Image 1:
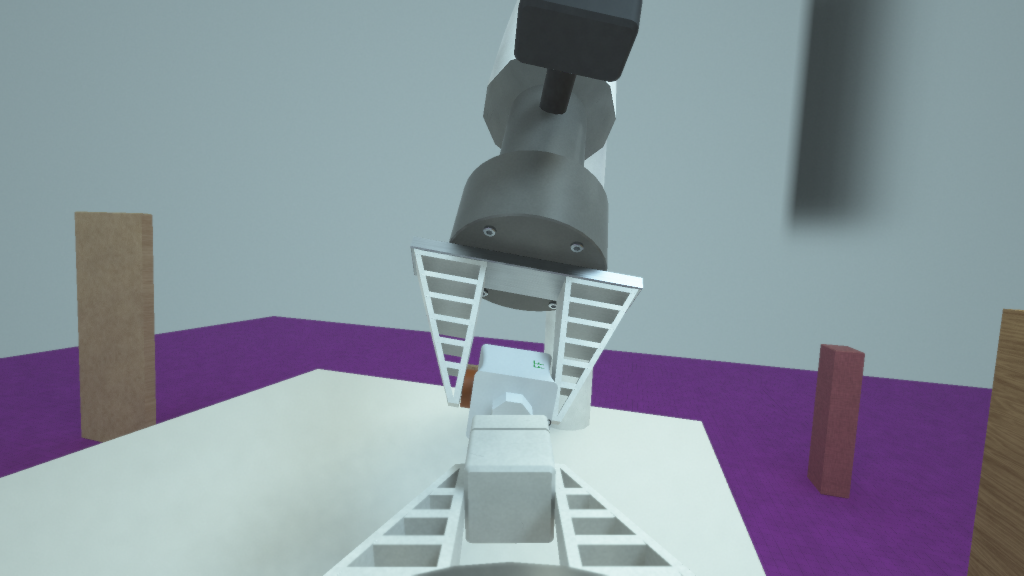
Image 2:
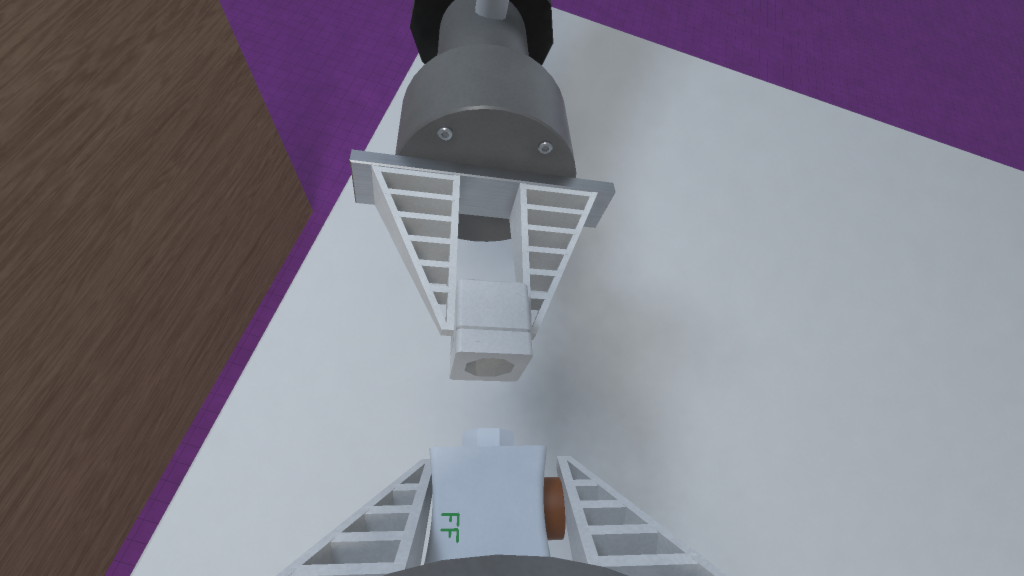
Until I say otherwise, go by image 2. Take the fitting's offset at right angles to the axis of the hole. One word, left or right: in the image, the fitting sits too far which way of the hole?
left
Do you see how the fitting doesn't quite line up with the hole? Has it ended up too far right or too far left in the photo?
It's ended up too far left.
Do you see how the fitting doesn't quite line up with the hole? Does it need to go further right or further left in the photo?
It needs to go further right.
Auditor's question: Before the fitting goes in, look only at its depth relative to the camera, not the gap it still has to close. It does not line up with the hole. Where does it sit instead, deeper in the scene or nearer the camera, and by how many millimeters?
Deeper in the scene, 1.4 mm
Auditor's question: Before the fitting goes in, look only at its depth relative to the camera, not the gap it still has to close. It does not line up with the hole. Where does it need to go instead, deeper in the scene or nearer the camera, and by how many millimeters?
Nearer the camera, 1.4 mm
